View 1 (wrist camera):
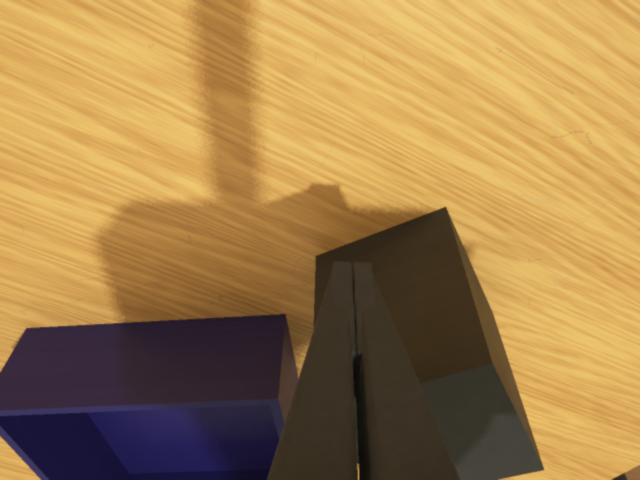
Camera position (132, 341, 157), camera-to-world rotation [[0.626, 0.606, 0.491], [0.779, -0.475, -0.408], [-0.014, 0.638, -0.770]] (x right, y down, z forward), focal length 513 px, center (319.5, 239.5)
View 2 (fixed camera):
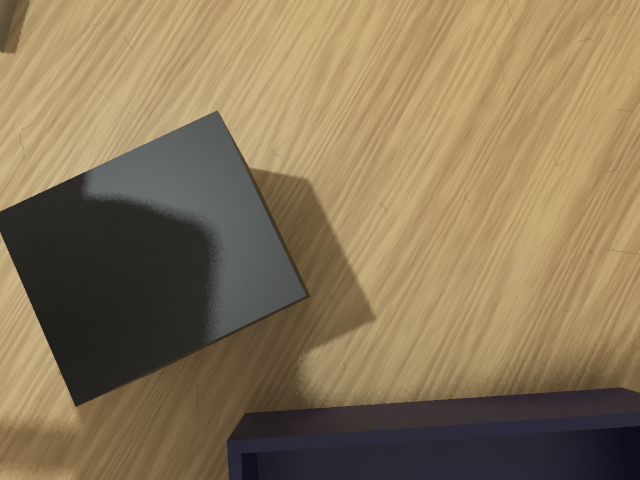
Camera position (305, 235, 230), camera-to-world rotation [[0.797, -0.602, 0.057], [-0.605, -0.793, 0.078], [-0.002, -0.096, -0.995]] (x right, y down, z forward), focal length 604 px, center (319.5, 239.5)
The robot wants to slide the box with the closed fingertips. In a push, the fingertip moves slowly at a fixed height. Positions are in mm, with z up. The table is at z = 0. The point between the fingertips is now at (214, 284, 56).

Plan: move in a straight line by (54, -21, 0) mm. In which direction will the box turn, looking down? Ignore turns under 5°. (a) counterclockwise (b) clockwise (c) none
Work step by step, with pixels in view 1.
The push goes from (350, 284) to (396, 400).
In view 1, it goes mostly down.
The center of mass is at (419, 353). Projected to the push's height, it's at (427, 401).
The push's line passes left of the center of mass.
Pushing down, left of the center of mass, turns it counterclockwise.
Answer: a
